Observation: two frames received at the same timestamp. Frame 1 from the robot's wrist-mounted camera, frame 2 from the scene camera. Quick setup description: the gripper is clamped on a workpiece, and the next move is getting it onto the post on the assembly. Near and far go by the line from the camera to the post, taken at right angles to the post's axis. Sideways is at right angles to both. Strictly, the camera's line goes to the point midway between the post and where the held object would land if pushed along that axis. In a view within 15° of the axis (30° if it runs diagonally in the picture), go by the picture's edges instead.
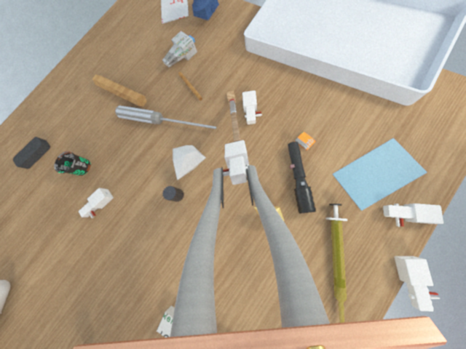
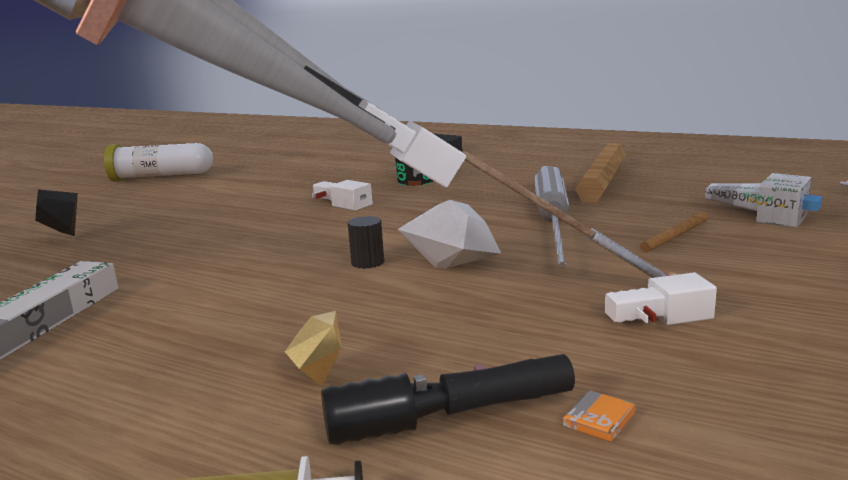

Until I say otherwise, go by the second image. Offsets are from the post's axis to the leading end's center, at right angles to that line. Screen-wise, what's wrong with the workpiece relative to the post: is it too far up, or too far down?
It's too far down on the screen.
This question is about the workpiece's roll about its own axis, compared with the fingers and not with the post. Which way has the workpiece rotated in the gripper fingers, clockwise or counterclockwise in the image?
Counterclockwise
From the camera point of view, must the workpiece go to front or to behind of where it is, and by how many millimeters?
To front, 2.5 mm
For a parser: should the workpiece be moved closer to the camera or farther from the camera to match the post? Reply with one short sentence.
It should be moved closer to the camera.
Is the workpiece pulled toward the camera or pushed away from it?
pushed
